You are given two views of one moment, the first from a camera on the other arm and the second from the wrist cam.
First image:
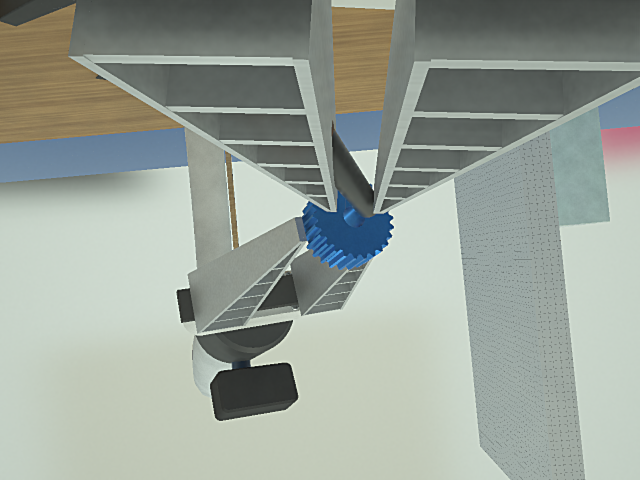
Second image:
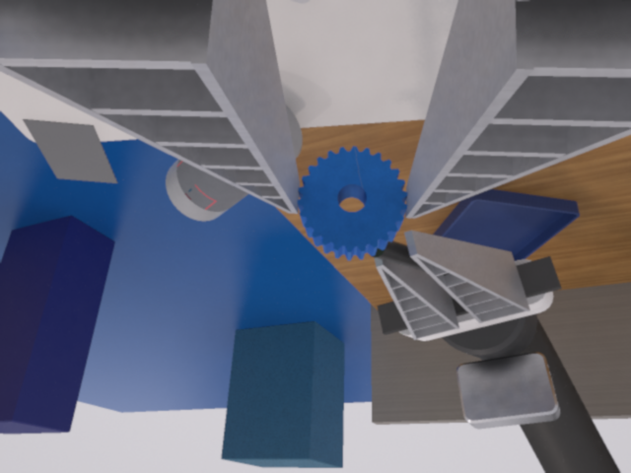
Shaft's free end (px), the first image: (367, 205)
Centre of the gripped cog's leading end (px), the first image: (354, 216)
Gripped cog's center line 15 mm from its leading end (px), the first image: (339, 229)
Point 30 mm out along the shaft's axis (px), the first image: (382, 225)
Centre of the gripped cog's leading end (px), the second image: (351, 210)
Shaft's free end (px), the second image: (376, 246)
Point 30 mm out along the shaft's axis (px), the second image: (328, 232)
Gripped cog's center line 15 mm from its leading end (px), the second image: (352, 198)
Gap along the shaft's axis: 29.8 mm
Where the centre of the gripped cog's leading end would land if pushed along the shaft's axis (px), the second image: (397, 227)
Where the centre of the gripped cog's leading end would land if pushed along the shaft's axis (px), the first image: (335, 195)
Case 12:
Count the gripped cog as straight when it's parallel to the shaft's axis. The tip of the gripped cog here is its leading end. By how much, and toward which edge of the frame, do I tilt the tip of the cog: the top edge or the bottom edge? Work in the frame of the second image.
13.0° toward the top edge
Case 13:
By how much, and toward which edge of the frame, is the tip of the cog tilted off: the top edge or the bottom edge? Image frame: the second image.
13.0° toward the bottom edge
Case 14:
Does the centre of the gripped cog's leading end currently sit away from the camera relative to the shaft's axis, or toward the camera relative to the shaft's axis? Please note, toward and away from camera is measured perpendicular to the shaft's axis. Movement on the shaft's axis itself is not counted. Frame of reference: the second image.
Toward
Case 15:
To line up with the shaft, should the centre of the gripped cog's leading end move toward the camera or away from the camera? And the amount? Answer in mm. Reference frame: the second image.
Away, 6.8 mm
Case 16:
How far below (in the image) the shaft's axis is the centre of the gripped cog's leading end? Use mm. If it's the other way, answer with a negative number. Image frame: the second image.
-9.9
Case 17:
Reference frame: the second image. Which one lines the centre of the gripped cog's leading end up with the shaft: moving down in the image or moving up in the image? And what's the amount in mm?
Down, 9.9 mm
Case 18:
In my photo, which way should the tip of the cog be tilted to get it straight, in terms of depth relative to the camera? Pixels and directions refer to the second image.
Toward the camera
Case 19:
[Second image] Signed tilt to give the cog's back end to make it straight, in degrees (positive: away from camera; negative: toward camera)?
+35.7°
